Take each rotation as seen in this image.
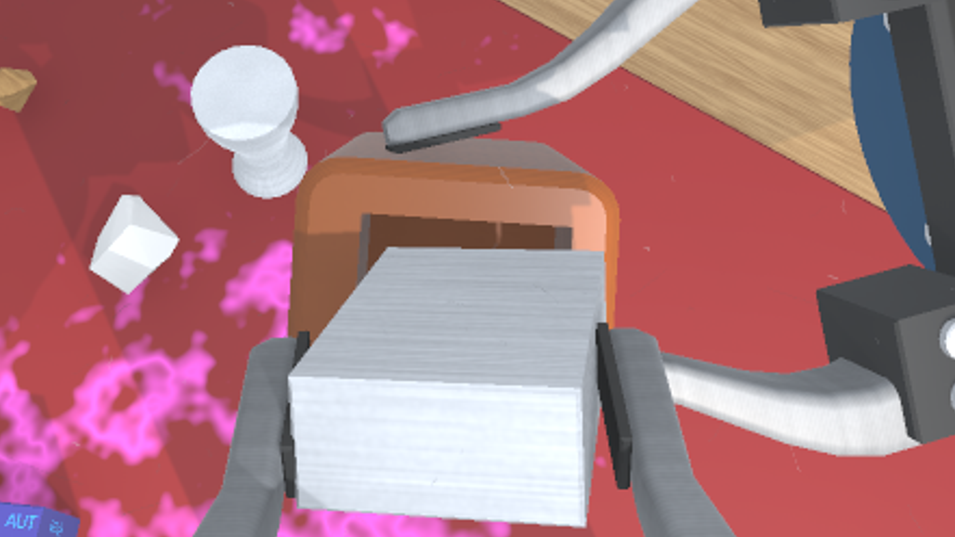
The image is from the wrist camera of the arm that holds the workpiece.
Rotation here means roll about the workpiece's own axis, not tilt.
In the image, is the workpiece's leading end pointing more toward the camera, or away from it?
away
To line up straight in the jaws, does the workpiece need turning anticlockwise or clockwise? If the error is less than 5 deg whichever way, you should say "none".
none
